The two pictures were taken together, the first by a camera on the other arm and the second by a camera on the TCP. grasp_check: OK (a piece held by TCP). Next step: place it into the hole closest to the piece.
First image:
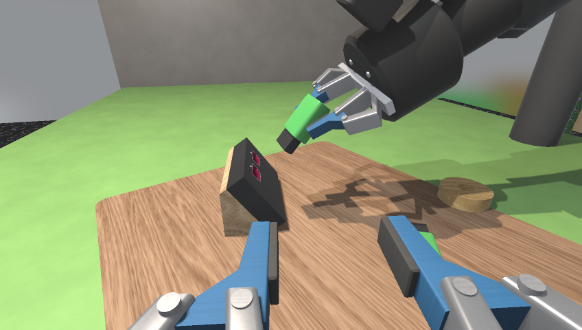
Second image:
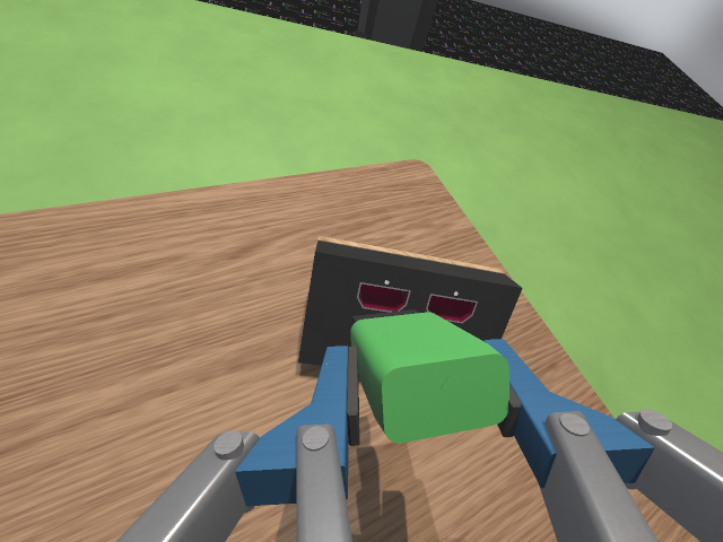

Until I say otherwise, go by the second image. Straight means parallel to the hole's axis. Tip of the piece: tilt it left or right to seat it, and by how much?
Right by 11°

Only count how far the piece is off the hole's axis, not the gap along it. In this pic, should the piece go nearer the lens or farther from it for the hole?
Farther

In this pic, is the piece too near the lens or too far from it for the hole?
Too near

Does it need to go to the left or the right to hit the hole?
right

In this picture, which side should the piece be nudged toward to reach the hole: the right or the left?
It should be nudged toward the right.

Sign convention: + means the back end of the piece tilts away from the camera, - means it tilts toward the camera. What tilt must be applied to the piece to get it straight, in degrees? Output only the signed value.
+13

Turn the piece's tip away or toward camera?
toward

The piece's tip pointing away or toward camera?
away

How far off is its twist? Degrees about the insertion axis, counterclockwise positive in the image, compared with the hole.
+13
